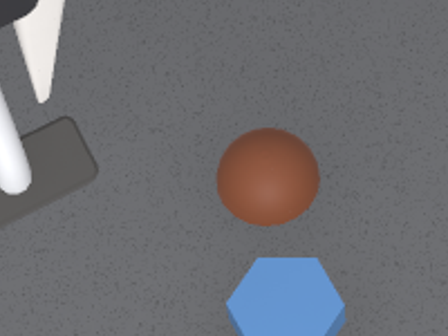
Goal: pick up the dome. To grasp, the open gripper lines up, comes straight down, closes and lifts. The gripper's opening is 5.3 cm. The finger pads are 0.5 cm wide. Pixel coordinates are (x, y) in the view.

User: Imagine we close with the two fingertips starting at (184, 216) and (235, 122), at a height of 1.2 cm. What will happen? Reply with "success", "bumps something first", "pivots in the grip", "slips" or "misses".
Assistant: misses
